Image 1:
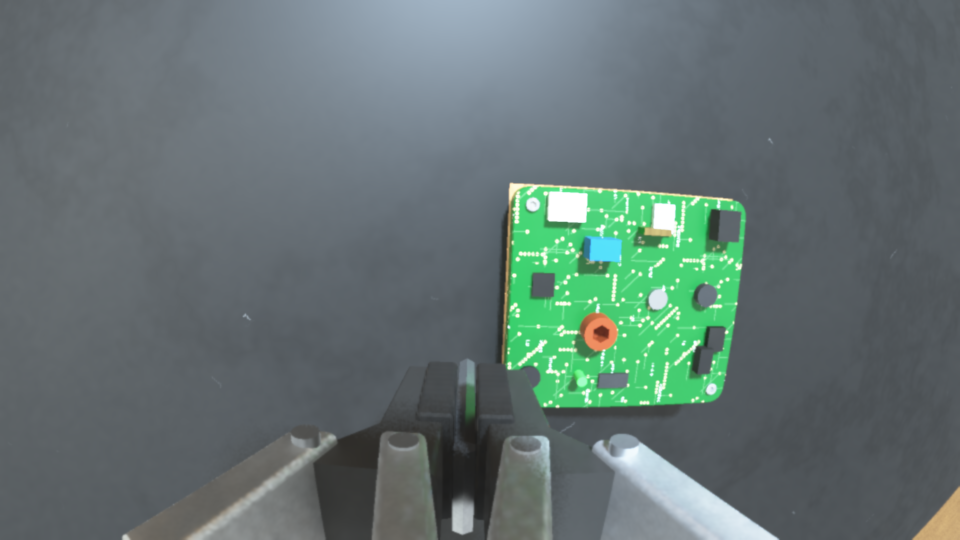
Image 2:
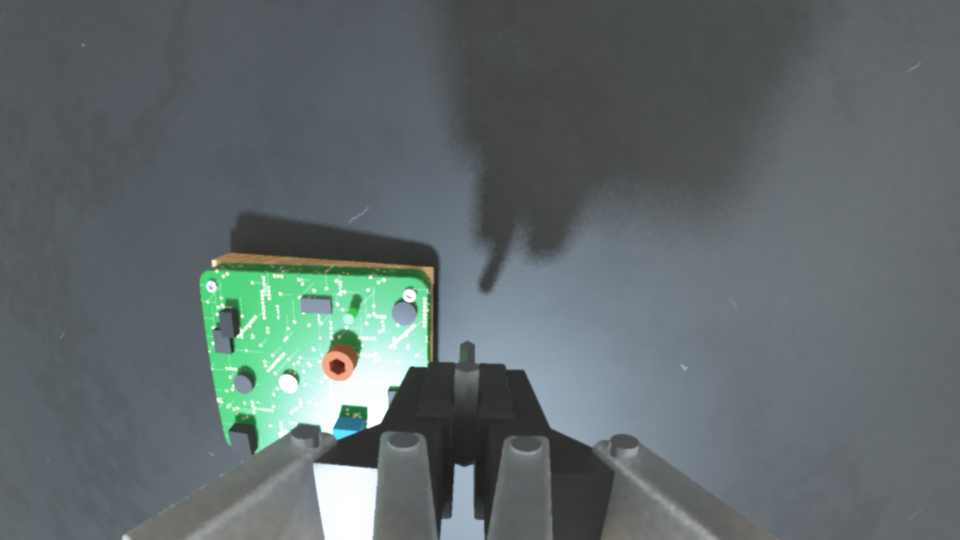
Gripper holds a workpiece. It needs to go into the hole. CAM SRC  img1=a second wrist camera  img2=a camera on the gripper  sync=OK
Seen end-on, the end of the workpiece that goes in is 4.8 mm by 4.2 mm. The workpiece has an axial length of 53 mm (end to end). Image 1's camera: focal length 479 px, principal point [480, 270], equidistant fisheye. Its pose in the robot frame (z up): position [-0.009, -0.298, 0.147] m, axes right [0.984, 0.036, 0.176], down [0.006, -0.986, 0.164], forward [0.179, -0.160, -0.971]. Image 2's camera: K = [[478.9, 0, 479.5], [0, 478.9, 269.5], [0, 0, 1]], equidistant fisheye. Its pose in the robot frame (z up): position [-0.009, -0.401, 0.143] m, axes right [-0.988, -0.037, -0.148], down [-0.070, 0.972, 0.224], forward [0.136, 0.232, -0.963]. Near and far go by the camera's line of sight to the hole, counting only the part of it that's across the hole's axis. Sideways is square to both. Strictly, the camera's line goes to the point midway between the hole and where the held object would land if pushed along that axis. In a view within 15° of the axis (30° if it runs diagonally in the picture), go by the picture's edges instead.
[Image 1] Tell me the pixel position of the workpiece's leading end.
[467, 365]
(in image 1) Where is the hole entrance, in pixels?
[601, 334]
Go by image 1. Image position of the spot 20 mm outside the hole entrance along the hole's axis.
[620, 356]
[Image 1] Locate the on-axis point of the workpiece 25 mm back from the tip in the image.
[466, 402]
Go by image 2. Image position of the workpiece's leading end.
[467, 347]
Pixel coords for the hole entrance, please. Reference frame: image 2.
[337, 366]
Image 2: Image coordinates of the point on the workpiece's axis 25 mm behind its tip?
[466, 388]
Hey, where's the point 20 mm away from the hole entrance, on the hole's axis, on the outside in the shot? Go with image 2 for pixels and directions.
[318, 397]
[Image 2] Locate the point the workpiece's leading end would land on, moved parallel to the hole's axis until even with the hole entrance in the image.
[467, 344]
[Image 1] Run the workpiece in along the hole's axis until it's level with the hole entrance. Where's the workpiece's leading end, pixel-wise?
[467, 362]
